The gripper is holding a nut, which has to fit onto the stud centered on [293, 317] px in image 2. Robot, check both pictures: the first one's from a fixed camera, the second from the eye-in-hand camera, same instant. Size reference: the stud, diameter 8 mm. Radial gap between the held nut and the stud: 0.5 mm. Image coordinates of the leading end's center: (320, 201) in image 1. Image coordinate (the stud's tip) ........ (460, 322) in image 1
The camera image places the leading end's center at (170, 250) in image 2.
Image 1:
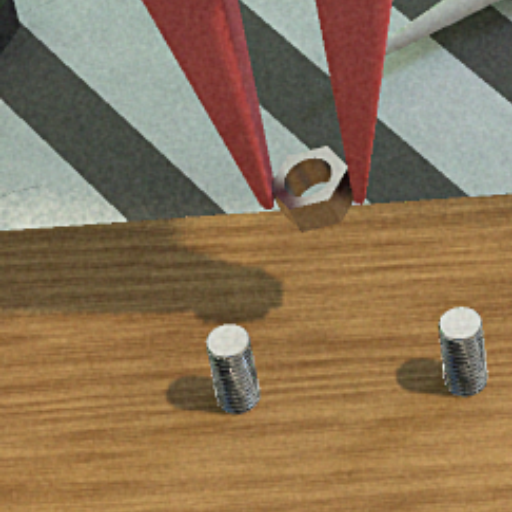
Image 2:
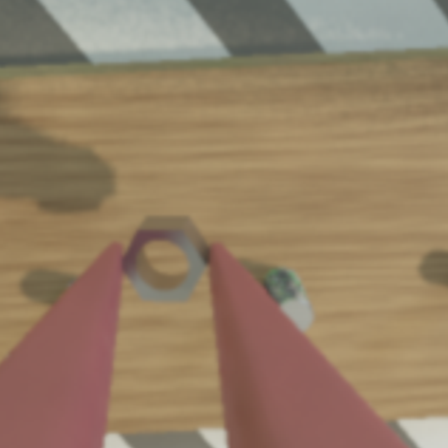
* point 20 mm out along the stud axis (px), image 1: (452, 248)

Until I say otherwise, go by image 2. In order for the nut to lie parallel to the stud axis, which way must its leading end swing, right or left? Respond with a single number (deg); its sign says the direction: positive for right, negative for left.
-13
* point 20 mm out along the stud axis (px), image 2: (312, 366)
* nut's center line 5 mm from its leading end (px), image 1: (311, 184)
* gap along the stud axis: 12.7 mm
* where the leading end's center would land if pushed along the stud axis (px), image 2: (168, 226)
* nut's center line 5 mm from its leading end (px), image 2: (164, 261)
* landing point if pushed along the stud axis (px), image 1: (327, 249)

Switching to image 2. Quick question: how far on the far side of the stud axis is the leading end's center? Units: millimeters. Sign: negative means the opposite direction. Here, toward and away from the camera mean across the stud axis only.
-24.3

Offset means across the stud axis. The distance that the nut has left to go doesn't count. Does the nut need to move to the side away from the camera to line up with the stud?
Yes
